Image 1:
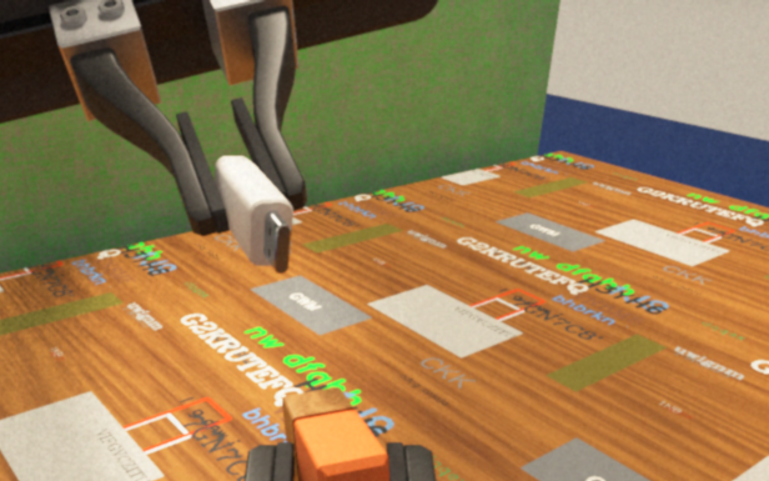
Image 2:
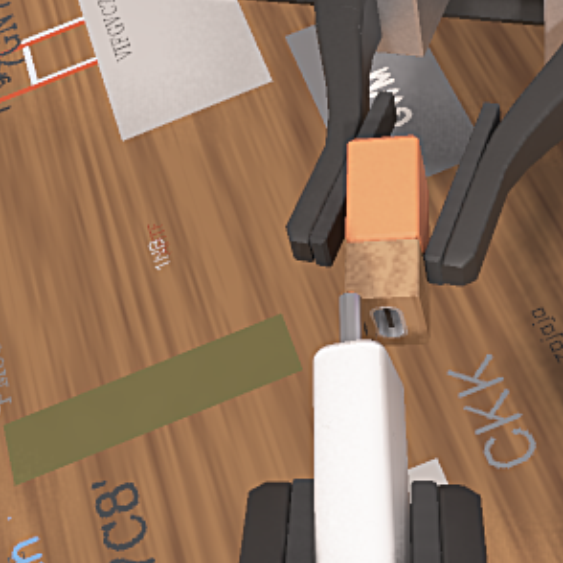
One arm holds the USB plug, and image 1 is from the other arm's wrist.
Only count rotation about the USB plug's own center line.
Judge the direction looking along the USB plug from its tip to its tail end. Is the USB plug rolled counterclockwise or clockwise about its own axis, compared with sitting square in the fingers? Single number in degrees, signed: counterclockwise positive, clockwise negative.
-16
